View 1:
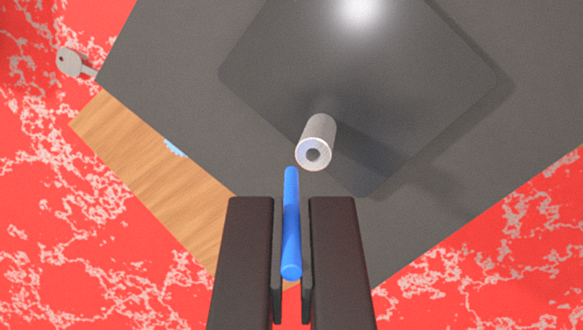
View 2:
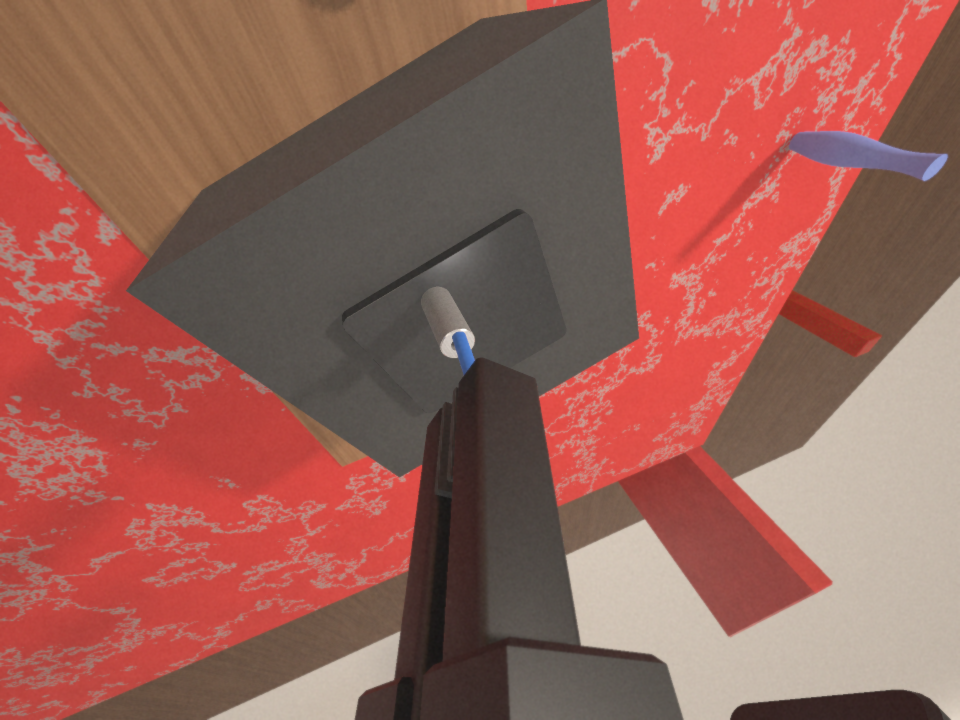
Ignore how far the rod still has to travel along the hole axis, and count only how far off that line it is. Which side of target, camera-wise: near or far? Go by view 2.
Near.

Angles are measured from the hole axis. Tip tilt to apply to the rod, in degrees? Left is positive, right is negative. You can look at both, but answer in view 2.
+7°

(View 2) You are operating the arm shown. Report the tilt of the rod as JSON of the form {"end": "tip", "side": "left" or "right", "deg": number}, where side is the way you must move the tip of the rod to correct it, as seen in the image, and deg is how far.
{"end": "tip", "side": "left", "deg": 7}

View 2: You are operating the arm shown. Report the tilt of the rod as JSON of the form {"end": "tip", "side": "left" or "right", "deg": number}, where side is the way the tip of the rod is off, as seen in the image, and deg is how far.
{"end": "tip", "side": "right", "deg": 7}

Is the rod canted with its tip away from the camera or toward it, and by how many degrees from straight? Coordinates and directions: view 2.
Tip toward the camera, 7°

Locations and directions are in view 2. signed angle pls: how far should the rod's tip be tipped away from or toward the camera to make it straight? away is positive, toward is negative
+7°

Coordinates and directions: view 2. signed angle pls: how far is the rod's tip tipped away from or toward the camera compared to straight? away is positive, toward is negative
-7°
